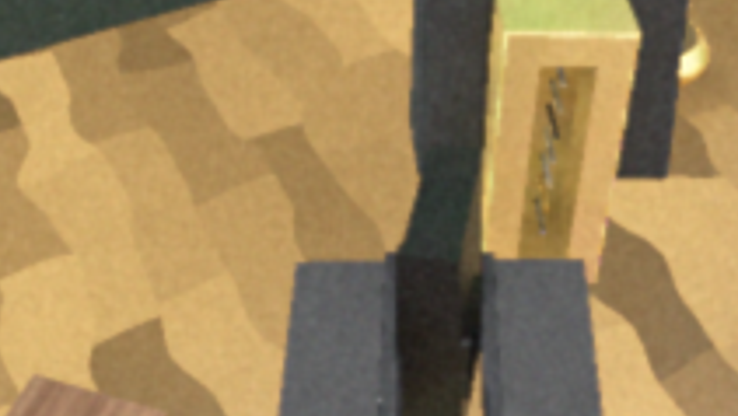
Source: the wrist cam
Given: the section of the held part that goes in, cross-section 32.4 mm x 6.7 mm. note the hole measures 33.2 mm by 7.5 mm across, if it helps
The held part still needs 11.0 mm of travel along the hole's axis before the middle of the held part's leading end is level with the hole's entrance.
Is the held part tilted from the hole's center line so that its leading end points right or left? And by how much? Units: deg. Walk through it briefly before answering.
Leading end at [457, 247]
20 mm back along its center line: [434, 353]
If it were straight, that would be at [471, 357]
The difference has a component of 35.8 px left
At about 8.42 px/mm, that's 35.8 / 8.42 = 4.3 mm
Its rear end leans asin(4.3 / 20) = 12° that way, so its leading end points right
=> right, 12°
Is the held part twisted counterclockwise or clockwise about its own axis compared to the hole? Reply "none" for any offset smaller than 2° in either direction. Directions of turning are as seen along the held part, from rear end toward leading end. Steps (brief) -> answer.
Across its leading end, its midline runs from [432, 245] to [483, 249]
Matched to the hole, that would run from [432, 243] to [483, 250]
So it's rolled about 4° counterclockwise
=> counterclockwise
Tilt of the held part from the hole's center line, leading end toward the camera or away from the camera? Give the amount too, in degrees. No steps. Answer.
away, 4°
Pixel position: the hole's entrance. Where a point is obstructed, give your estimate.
[554, 168]
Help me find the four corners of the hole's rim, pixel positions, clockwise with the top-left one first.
[540, 65], [597, 67], [567, 260], [516, 260]
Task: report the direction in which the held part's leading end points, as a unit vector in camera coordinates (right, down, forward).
[0.14, -0.70, 0.70]
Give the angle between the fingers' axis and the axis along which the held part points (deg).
9°
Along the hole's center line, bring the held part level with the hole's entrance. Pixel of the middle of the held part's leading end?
[450, 194]
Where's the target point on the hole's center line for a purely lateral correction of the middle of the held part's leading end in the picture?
[566, 220]
